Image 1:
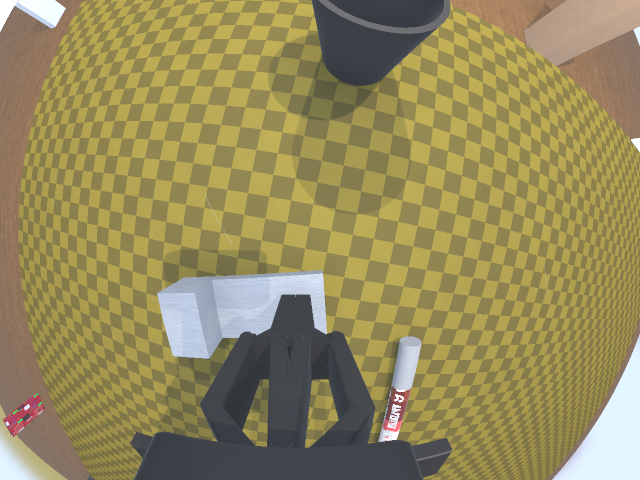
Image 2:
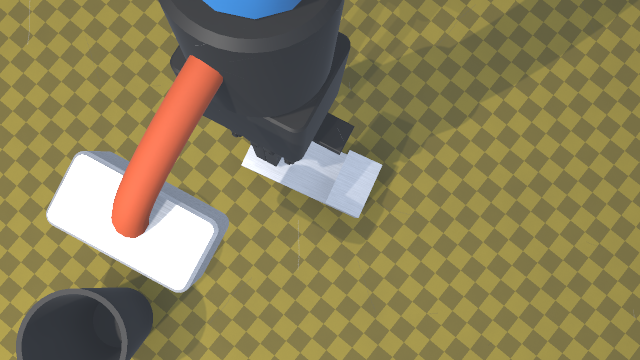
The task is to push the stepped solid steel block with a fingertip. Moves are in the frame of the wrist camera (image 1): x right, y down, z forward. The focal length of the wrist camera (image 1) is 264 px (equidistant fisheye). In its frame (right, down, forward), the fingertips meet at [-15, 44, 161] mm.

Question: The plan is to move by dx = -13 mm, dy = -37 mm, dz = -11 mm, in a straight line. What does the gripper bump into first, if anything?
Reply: Nothing
